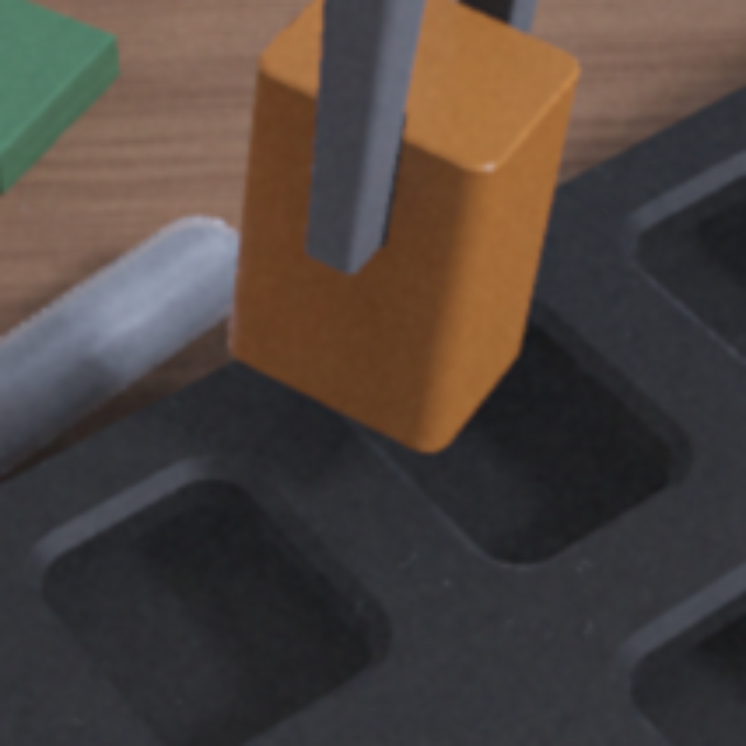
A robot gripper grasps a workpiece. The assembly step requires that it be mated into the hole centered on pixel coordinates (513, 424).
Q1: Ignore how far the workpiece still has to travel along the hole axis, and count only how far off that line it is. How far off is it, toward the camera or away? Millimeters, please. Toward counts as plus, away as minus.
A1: +1.8 mm
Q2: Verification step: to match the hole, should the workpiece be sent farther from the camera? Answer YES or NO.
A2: YES
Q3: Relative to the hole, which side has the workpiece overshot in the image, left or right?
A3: Left
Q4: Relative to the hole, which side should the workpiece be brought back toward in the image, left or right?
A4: Right
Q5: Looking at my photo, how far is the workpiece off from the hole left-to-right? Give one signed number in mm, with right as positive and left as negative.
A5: -17.1 mm
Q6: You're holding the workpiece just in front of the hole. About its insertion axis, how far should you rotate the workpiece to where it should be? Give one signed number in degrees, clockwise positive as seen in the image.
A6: +23°
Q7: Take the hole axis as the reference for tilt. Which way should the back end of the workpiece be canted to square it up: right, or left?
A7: It should be canted left.
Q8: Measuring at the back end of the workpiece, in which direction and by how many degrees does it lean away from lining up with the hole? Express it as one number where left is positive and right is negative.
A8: -6°
